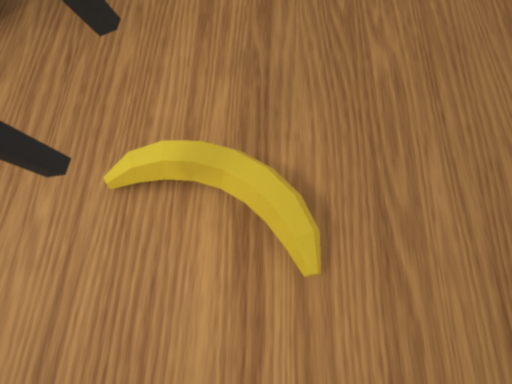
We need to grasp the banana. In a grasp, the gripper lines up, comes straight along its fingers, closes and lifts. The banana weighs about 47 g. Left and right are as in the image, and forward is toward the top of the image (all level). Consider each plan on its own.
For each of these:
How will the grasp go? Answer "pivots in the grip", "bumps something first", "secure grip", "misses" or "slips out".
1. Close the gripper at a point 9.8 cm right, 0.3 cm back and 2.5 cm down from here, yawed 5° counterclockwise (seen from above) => misses
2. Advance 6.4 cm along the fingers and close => secure grip
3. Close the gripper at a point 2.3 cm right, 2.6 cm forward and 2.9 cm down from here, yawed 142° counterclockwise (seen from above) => misses
